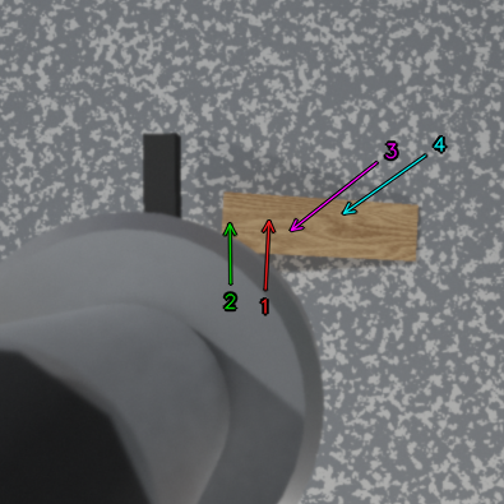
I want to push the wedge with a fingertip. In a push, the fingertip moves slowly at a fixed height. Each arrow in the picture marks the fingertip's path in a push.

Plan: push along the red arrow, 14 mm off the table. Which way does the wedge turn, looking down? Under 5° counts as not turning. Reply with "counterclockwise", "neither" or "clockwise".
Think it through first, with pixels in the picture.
The push goes from (265, 289) to (269, 221).
In the picture, it goes mostly up.
The center of mass is at (297, 226).
The push's line passes left of the center of mass.
Pushing up, left of the center of mass, turns it clockwise.
Answer: clockwise
